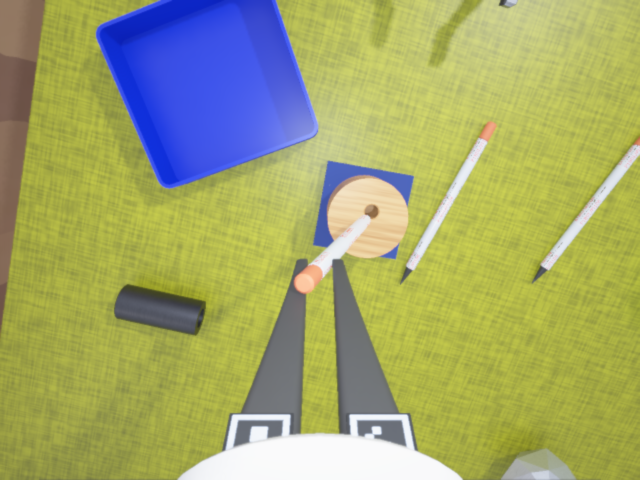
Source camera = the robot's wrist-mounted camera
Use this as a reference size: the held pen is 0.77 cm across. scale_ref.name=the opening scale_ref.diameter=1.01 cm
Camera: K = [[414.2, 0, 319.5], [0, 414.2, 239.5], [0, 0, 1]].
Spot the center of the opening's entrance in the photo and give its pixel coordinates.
(371, 211)
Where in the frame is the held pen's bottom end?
(368, 216)
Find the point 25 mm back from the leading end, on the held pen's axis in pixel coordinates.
(362, 222)
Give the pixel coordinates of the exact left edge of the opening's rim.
(364, 211)
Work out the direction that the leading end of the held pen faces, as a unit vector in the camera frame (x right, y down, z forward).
[0.28, -0.23, 0.93]
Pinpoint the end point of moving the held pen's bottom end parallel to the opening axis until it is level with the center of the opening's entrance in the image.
(368, 215)
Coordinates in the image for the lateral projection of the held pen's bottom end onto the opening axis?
(371, 212)
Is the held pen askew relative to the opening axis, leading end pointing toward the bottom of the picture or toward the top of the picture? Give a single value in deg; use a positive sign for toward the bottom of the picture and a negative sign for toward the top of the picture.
-1.2
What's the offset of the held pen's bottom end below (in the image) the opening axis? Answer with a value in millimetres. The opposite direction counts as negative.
2.7
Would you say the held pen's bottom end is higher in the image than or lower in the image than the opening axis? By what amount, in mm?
2.7 mm lower
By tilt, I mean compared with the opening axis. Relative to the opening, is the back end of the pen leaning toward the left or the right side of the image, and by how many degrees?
Toward the left side, 16.0 degrees
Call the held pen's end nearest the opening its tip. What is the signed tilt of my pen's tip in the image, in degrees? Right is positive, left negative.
16.0°
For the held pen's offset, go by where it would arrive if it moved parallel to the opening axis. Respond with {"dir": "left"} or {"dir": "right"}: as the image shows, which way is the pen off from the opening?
{"dir": "left"}
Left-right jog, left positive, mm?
-2.1 mm
